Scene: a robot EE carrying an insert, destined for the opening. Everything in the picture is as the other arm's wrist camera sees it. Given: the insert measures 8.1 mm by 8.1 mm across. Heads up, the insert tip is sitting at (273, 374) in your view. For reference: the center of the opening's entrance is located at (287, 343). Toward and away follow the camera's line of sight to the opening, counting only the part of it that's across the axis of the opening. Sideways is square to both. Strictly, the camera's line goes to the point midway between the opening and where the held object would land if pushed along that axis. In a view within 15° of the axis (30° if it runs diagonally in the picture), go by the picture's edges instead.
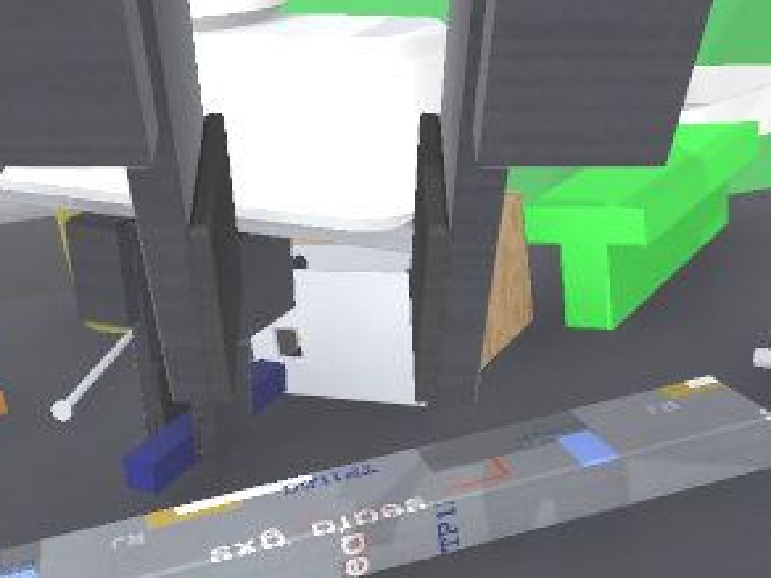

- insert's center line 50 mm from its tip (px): (164, 457)
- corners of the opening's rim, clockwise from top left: (271, 328), (297, 329), (302, 359), (276, 357)
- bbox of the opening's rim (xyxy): [271, 328, 302, 359]
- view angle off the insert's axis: 39.8 deg
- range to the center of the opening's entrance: 29.6 cm
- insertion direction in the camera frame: [0.50, -0.41, 0.76]
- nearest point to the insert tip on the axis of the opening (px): (265, 358)
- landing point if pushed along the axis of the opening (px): (294, 359)
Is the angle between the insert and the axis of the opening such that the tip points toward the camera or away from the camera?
away
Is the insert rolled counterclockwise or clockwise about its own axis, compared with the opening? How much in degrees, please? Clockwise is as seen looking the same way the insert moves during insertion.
Can't tell exactly from this view: probably between 16.0 deg clockwise and 13.0 deg counterclockwise. A closer look or another angle would help.
